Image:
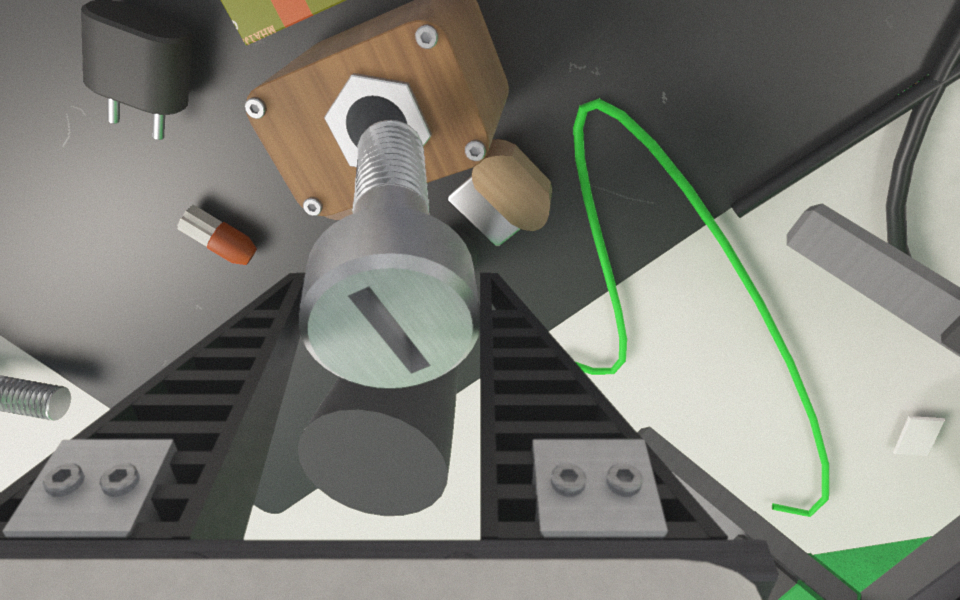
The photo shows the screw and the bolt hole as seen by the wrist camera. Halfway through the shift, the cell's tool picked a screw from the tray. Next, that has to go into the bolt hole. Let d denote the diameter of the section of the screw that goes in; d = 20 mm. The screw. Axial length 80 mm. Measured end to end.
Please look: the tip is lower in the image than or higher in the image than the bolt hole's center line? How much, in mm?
lower, 1 mm

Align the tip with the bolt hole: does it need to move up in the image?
yes

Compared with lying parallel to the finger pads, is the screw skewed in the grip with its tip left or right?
left

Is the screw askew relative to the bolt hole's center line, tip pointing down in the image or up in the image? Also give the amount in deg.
up, 6 deg

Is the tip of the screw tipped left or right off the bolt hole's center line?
left

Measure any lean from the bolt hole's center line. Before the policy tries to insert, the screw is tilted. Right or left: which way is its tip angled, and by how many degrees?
Left, 14 degrees

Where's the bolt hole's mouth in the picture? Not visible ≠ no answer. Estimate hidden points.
x=376, y=127

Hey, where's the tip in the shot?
x=391, y=149

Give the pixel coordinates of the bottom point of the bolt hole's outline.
x=379, y=157

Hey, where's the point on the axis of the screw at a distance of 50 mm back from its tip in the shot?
x=391, y=247

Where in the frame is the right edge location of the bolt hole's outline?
x=408, y=129

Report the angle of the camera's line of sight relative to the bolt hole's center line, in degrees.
26 deg

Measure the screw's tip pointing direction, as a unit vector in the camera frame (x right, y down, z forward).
[-0.10, -0.65, 0.76]

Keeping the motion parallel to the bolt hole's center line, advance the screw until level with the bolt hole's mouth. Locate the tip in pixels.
x=402, y=132

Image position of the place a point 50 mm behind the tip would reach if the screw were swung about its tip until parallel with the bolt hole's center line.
x=338, y=229

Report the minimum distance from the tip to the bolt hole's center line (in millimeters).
8 mm
